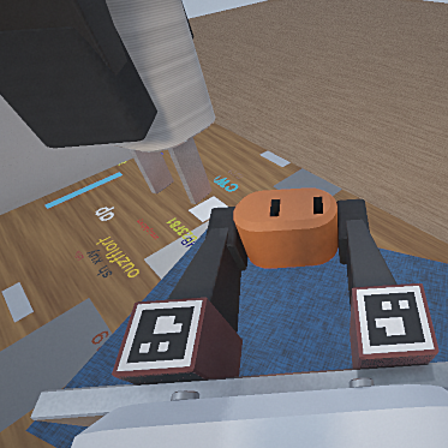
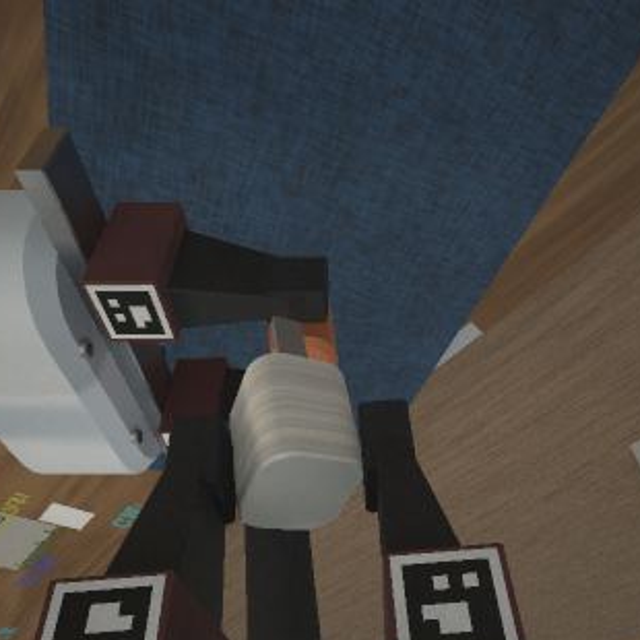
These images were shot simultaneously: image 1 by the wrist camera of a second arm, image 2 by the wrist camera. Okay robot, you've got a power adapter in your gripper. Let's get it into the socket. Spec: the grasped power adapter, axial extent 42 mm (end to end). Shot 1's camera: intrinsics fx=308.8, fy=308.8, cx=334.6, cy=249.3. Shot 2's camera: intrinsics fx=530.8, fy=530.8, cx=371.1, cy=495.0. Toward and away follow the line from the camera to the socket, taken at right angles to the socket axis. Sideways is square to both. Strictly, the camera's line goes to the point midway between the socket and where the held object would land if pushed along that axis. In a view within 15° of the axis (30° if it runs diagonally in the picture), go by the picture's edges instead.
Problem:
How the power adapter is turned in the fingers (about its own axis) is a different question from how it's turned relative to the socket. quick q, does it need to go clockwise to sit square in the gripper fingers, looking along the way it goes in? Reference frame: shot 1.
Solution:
no

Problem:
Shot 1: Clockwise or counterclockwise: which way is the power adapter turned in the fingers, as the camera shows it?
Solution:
clockwise

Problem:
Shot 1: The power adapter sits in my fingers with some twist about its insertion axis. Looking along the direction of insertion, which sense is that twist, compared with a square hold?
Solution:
Clockwise

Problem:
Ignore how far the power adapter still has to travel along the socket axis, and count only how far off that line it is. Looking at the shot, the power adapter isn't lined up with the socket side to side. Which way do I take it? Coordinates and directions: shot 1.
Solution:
Right

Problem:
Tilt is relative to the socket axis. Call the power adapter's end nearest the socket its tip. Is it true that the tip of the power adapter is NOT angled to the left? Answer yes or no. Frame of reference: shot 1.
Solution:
no

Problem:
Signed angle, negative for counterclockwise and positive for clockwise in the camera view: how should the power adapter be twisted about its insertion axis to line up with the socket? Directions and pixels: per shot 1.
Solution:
-25°

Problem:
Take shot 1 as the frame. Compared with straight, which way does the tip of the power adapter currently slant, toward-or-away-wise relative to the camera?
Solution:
Toward the camera

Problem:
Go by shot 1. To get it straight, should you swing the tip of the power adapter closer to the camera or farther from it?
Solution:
farther

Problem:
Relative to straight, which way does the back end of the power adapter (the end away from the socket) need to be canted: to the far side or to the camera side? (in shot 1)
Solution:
Camera side
